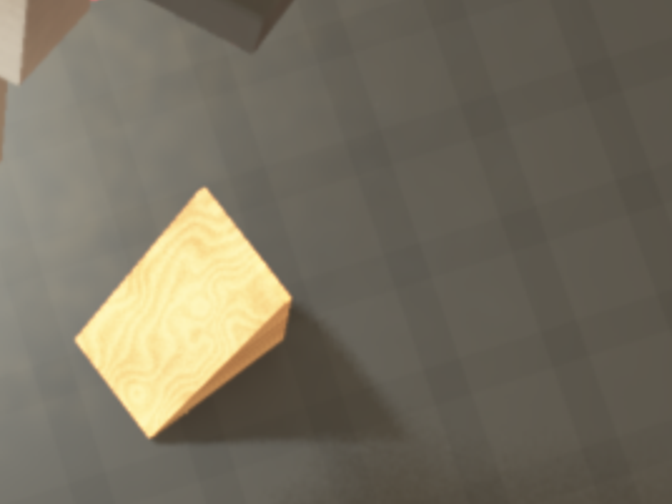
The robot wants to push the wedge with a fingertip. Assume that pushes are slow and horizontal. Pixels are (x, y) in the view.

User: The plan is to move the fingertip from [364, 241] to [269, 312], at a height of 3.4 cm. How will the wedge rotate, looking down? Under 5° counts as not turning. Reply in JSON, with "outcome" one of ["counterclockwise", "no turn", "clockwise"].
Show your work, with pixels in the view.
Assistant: In the view, it goes mostly left.
The center of mass is at [197, 312]. Projected to the push's height, it's at [195, 295].
The push's line passes below the center of mass.
Pushing left, below the center of mass, turns it clockwise.
Answer: {"outcome": "clockwise"}
